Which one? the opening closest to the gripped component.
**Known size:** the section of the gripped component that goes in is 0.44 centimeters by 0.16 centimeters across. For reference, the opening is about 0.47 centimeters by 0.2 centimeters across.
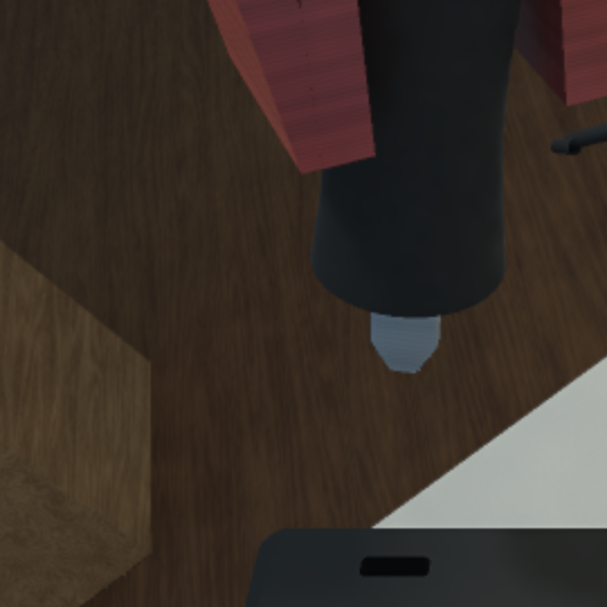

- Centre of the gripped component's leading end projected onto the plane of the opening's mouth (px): (416, 530)
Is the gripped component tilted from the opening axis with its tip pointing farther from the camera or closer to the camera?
Farther
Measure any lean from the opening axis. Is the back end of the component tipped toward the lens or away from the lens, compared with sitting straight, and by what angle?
Toward the lens, 3.6°
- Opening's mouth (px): (395, 566)
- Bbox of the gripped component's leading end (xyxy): [389, 363, 417, 373]
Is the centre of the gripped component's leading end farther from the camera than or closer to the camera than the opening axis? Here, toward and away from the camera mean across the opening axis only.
Farther
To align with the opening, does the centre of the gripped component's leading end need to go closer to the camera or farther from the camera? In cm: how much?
0.3 cm closer
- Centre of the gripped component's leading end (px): (403, 368)
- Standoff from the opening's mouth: 1.4 cm
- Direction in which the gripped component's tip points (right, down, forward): [-0.11, 0.82, 0.56]
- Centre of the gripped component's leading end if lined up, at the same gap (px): (380, 402)
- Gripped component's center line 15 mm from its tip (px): (412, 184)
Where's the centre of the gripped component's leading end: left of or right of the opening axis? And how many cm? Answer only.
0.2 cm right
